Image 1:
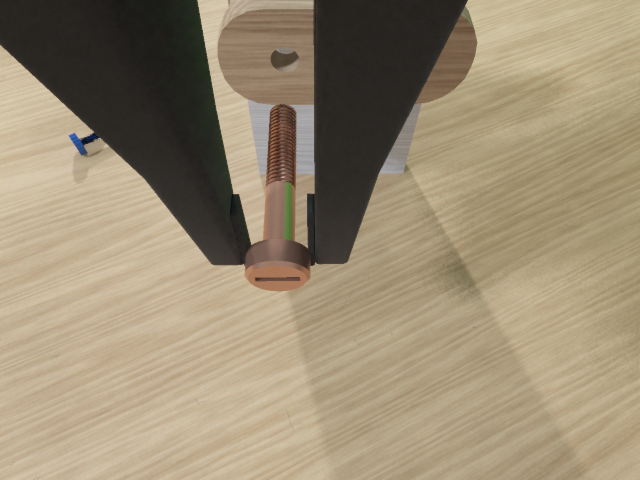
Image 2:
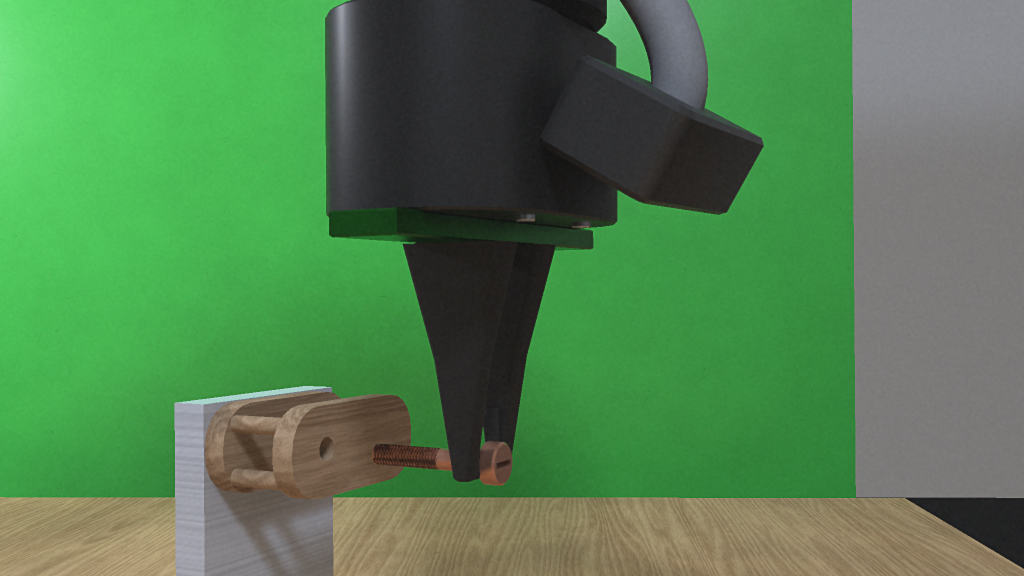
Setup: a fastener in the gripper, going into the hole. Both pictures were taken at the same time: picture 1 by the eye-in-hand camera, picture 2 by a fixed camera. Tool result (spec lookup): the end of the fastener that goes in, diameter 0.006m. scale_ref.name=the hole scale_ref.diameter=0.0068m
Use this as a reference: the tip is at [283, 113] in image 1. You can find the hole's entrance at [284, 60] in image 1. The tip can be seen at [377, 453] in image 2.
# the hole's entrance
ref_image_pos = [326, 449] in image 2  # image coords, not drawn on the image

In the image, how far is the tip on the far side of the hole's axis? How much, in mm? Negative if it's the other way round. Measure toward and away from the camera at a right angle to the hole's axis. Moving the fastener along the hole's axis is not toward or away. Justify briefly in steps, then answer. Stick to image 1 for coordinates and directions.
Image 1: tip at [283, 113], hole at [284, 60]
Image 2: tip at [377, 453], hole at [326, 449]
Let g be the gap along the axis, d the offset away from image 1's camera, and s the offset to the right in image 1
s ≈ 0.0 mm
In image 1 it looks 10.8 mm out along the axis: 0.61 g + 0.79 d = 10.8
In image 2 it looks 14.0 mm out along the axis: 0.81 g + 0.05 d + 0.59 s = 14.0
Solving: g = 17.3 mm, d = 0.3 mm
=> 0.3

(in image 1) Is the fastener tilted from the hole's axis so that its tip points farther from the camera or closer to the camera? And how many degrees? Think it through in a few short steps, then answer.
If it were straight, the fastener would be seen about 44° from end-on
It's seen about 44° from end-on
Its rear end leans 44 - 44 = 0°
=> 0 degrees
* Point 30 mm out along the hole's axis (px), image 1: [281, 157]
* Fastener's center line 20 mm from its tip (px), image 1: [280, 187]
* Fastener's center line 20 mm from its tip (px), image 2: [439, 458]
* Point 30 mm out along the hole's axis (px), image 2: [415, 455]
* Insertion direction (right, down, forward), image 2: [-0.89, 0.01, 0.46]
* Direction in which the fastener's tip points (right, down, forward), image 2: [-0.89, 0.00, 0.46]
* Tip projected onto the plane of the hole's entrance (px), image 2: [326, 450]
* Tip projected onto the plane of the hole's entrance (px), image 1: [285, 61]
